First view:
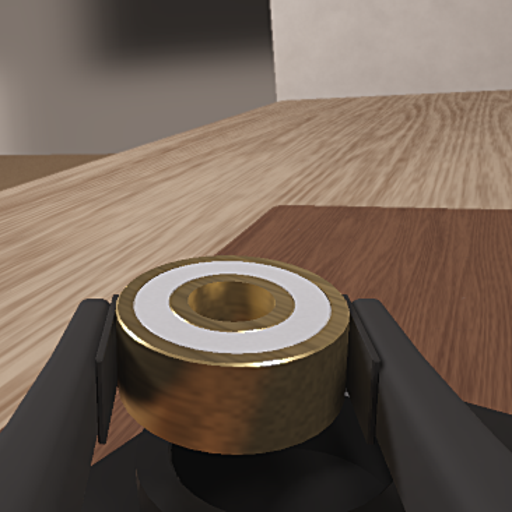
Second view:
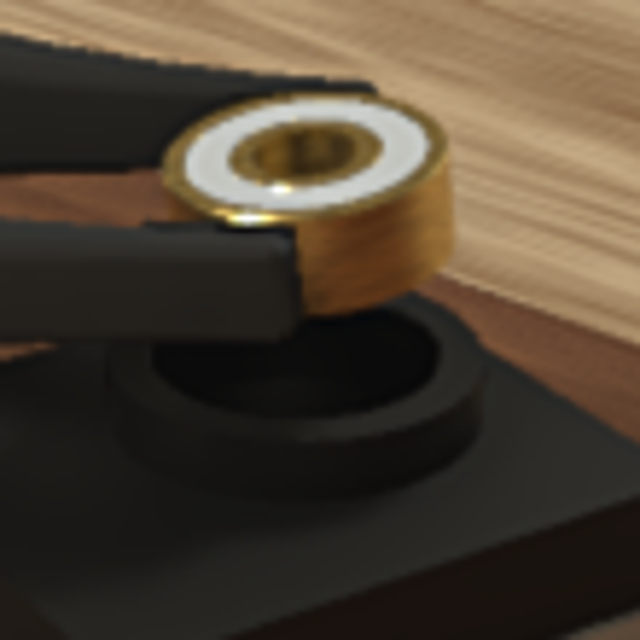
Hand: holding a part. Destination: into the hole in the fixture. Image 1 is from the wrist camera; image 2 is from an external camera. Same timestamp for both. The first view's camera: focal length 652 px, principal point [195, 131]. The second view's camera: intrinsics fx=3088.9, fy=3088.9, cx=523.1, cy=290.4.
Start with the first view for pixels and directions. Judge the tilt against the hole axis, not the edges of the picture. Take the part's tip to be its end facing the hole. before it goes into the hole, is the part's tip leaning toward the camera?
no
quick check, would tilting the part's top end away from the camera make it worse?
no
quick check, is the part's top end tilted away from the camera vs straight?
no
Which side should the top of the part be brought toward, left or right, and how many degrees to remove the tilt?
Left, 5°
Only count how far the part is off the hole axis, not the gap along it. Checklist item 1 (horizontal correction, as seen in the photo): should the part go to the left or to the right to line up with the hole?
Right
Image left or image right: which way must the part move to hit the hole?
Image right
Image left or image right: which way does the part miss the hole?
Image left
